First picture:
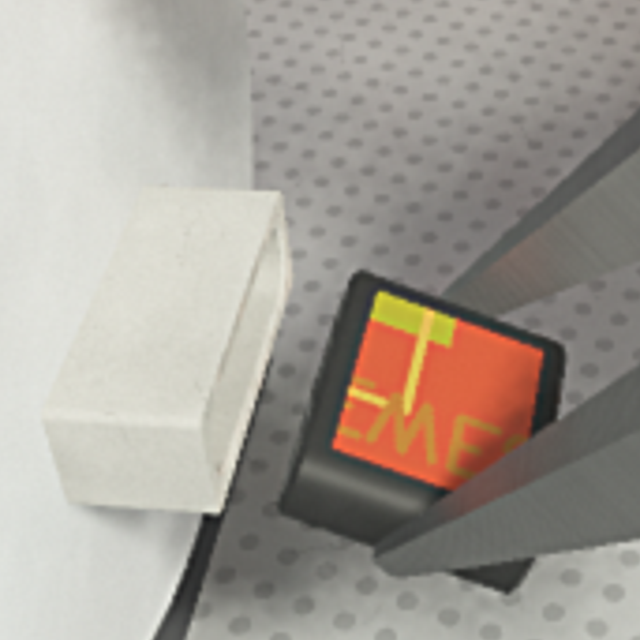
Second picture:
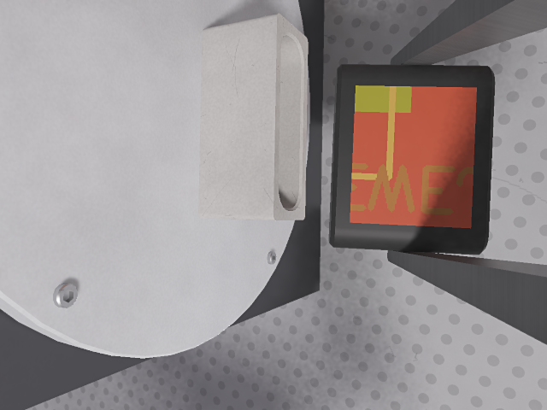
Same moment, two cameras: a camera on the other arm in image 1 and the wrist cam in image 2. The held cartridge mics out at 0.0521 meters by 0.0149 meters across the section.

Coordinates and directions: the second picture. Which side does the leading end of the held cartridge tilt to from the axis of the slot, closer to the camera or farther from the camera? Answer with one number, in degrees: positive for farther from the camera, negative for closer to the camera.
-21

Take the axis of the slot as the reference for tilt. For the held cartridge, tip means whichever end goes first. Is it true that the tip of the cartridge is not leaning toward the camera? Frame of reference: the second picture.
No

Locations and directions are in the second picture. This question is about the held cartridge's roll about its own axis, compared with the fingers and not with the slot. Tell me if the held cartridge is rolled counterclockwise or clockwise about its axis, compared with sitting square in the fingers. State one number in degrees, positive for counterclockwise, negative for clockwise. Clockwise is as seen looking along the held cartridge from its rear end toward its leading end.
0

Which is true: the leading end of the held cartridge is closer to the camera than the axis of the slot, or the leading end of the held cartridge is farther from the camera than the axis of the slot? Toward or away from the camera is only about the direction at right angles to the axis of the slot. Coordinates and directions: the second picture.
closer

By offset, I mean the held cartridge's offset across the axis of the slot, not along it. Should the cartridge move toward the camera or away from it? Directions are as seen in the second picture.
away

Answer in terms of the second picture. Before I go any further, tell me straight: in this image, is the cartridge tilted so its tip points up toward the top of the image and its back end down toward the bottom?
Yes

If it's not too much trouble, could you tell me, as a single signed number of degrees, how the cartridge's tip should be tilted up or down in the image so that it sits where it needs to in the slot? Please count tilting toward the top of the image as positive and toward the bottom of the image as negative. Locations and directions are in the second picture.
-5°
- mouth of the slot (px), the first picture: (251, 343)
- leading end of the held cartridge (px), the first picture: (316, 382)
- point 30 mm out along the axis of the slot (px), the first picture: (417, 353)
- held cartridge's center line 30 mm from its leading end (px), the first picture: (480, 441)
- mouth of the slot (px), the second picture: (292, 122)
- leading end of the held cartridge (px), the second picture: (332, 156)
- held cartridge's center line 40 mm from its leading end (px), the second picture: (477, 161)
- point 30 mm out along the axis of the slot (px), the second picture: (390, 114)
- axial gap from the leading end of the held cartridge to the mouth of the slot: 14 mm
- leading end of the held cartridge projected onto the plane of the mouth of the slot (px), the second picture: (287, 158)
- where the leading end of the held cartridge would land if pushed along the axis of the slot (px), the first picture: (234, 377)

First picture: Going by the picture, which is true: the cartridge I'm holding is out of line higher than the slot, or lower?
lower

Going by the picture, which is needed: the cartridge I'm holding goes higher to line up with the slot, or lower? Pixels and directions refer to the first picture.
higher
